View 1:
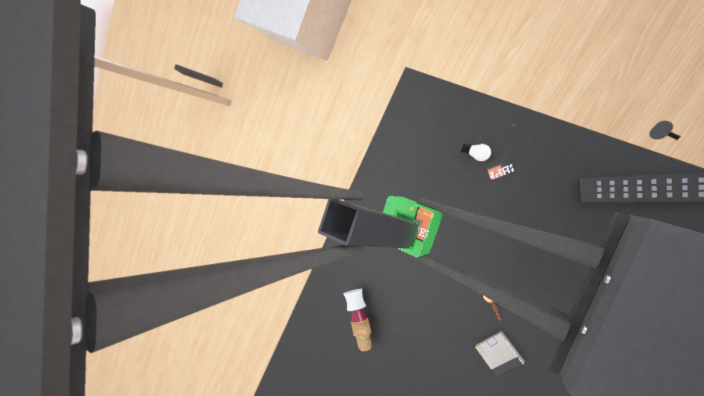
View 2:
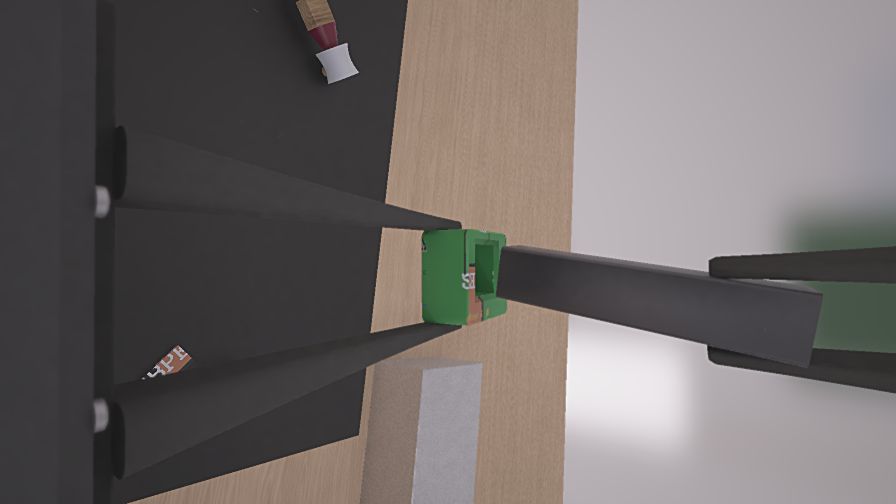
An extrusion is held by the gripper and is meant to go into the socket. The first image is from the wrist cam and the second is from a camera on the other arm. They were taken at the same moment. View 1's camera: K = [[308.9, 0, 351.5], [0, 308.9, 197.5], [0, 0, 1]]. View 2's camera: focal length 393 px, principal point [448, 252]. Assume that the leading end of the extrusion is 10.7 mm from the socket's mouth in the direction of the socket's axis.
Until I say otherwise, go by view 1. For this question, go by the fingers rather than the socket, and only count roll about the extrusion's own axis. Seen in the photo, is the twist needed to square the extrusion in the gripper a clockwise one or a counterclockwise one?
It's a counterclockwise twist.
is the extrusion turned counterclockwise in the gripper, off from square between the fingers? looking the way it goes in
no
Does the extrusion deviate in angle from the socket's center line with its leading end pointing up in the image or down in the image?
down
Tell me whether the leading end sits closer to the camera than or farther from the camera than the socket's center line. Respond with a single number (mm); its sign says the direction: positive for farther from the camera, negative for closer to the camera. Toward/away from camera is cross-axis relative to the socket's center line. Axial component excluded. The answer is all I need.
-3.0
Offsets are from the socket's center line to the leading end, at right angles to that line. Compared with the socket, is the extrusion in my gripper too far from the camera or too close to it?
It's too close to the camera.
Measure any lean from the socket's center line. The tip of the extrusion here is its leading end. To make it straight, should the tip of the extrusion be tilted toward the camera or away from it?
The tip should be tilted 7° toward the camera.
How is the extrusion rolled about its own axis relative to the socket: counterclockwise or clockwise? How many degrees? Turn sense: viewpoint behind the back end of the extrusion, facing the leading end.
counterclockwise, 3 degrees
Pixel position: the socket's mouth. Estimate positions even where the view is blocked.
[403, 229]
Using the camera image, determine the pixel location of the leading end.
[401, 232]
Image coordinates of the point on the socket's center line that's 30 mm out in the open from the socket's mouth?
[385, 231]
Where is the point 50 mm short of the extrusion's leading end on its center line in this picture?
[372, 227]
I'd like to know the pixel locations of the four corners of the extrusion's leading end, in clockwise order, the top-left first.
[393, 215], [417, 223], [409, 249], [385, 240]
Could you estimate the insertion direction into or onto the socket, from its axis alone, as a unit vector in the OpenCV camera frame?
[0.58, 0.03, 0.81]
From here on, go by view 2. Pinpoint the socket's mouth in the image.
[488, 269]
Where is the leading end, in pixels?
[509, 270]
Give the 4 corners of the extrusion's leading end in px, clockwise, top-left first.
[501, 246], [521, 244], [515, 291], [495, 297]
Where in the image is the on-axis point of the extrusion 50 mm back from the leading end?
[645, 295]
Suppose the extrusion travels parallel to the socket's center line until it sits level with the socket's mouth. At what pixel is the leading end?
[484, 269]
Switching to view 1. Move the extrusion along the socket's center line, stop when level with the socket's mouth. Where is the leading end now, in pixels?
[407, 231]
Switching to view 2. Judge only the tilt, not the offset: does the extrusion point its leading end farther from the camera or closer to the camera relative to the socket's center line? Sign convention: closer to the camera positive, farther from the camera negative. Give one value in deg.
-3
